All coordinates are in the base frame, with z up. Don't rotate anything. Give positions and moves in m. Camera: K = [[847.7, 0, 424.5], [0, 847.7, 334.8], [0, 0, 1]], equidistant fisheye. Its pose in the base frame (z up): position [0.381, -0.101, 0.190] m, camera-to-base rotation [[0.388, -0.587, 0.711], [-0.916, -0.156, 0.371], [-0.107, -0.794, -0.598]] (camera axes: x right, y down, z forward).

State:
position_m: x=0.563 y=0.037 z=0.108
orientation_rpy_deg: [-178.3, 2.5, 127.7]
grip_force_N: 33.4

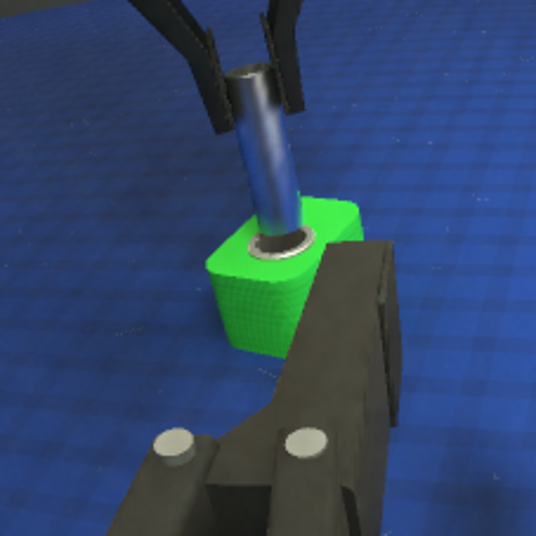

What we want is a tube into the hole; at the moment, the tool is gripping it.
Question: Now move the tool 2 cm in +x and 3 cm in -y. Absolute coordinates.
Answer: x=0.583 y=0.007 z=0.108
